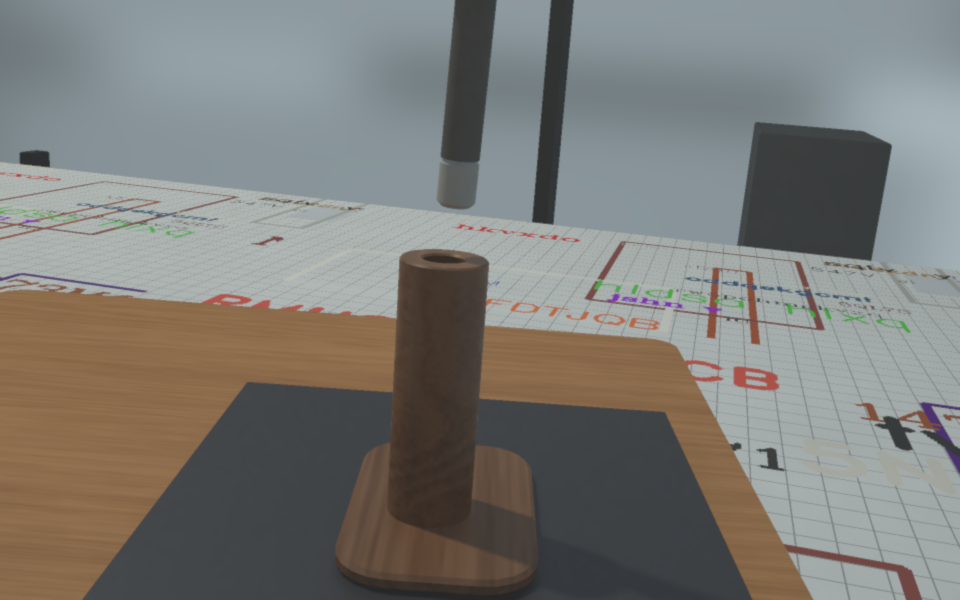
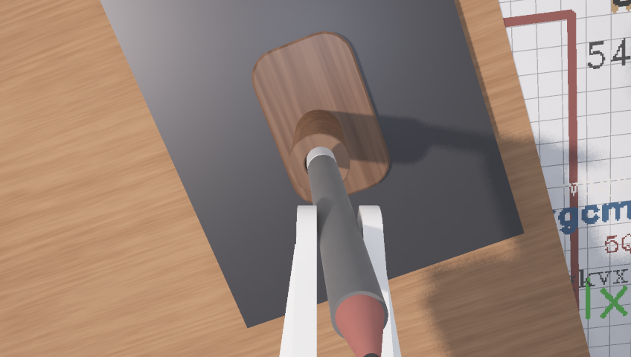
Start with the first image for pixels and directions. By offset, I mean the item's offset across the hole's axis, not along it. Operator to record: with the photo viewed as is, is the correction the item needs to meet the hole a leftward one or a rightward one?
Leftward
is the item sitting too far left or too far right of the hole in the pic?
too far right
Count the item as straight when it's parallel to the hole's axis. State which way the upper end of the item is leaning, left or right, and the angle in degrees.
Right, 2 degrees
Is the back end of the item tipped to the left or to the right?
right
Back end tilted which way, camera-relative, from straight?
Toward the camera.
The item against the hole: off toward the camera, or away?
away
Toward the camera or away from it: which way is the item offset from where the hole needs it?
Away
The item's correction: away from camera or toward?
Toward the camera.
